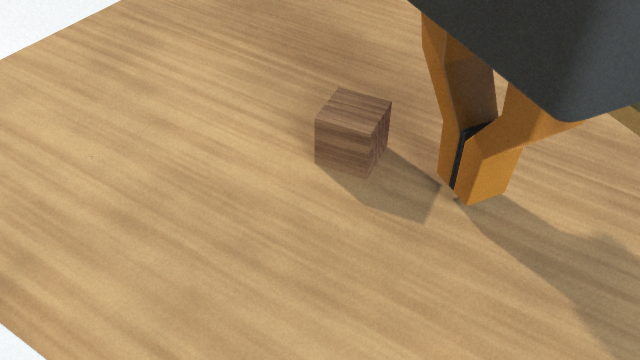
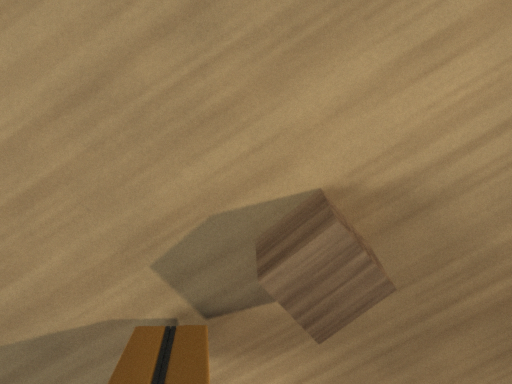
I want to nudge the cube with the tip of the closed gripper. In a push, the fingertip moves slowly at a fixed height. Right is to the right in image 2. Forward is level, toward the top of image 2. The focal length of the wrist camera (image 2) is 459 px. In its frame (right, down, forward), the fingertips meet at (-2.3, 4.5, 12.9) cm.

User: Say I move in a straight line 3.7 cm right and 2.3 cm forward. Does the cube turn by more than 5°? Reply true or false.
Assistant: true

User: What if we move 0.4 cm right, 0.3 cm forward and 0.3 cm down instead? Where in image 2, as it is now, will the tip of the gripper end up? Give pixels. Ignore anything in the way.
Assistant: (187, 335)
